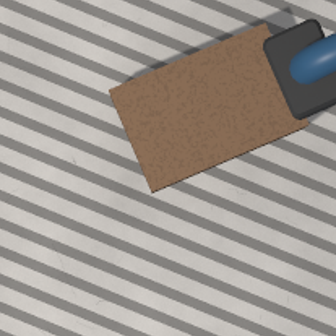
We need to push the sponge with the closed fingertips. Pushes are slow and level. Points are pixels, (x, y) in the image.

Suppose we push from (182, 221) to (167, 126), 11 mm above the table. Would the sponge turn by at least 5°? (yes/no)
yes
